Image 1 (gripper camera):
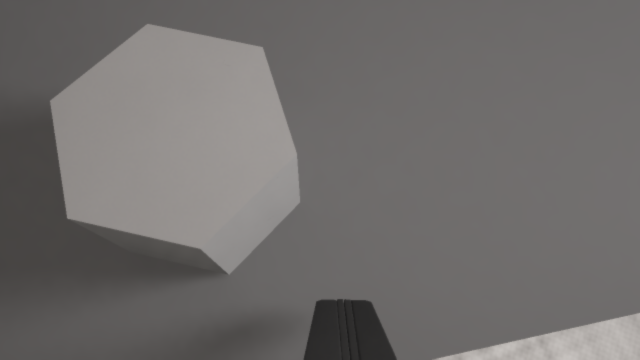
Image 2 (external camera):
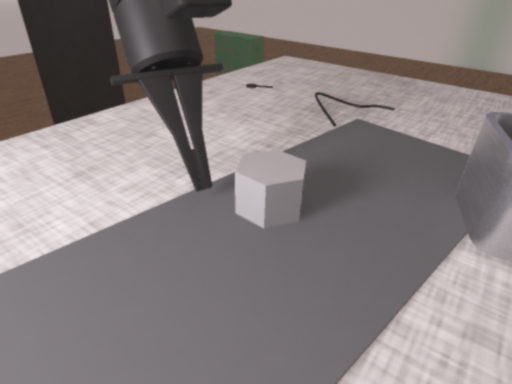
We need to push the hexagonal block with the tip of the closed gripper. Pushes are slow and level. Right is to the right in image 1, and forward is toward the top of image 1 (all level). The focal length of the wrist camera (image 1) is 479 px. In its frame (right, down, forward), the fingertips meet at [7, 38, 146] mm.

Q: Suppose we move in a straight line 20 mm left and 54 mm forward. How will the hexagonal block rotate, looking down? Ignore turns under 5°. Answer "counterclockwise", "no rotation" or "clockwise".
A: counterclockwise

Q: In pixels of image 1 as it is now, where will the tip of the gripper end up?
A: [282, 143]
